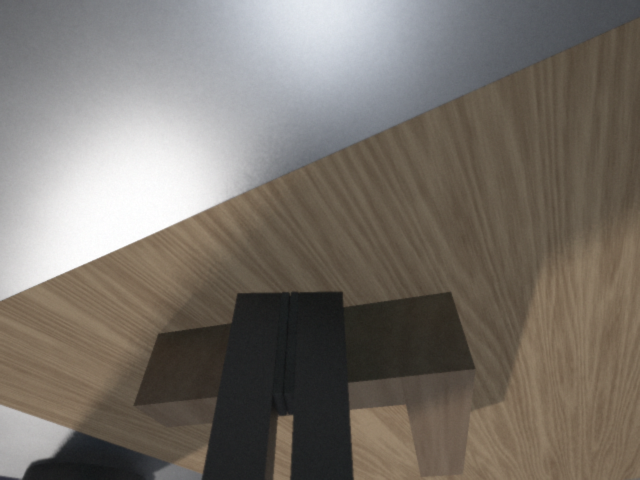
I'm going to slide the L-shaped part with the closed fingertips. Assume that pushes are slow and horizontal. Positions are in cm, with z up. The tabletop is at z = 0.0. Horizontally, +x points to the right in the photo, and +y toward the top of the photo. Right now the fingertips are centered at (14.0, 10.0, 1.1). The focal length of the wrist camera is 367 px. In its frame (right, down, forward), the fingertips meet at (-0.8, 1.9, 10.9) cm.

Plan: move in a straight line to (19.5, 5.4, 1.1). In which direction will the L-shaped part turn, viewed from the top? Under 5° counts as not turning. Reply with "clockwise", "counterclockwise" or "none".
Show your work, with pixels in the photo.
The push goes from (291, 304) to (440, 373).
In the photo, it goes mostly right.
The center of mass is at (372, 390). Projected to the push's height, it's at (371, 383).
The push's line passes above the center of mass.
Pushing right, above the center of mass, turns it clockwise.
Answer: clockwise
